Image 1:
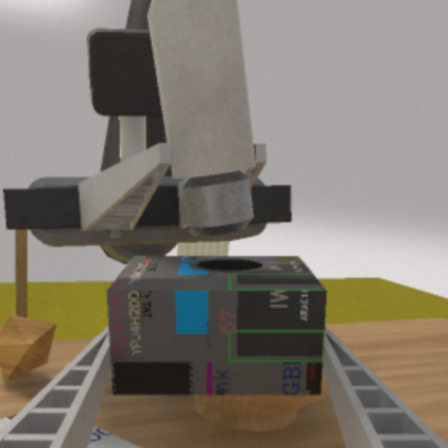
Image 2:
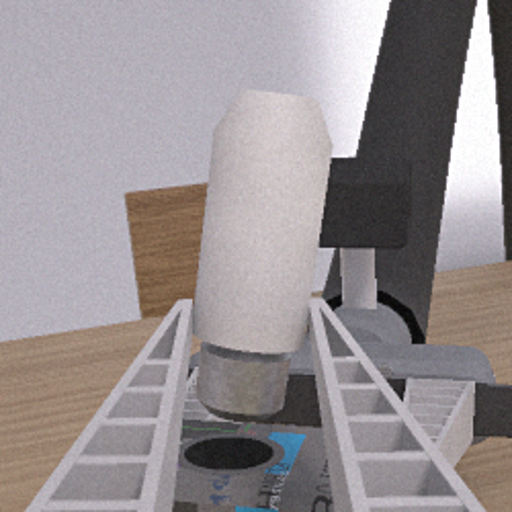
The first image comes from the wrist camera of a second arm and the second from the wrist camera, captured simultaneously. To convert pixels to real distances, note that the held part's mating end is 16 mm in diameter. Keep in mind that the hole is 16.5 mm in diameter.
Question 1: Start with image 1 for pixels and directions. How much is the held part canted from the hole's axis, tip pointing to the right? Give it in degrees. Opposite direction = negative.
8

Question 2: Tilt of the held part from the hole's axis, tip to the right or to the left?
right

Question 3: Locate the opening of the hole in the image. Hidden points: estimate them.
(229, 265)

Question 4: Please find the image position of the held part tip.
(222, 230)

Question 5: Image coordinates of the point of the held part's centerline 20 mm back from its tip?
(210, 145)

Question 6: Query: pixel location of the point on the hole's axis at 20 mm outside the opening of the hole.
(230, 181)

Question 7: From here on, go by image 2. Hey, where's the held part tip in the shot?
(237, 411)

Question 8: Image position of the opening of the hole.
(229, 453)

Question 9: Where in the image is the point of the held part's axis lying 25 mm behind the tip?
(255, 275)

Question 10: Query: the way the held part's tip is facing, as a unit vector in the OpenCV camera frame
[-0.12, 0.96, 0.24]

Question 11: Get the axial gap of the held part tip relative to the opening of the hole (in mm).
8.4

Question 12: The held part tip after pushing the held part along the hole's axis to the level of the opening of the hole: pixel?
(238, 454)

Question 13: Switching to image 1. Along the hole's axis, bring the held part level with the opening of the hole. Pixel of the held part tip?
(222, 264)

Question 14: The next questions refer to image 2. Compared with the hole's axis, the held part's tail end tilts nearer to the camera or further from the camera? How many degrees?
1 degree nearer
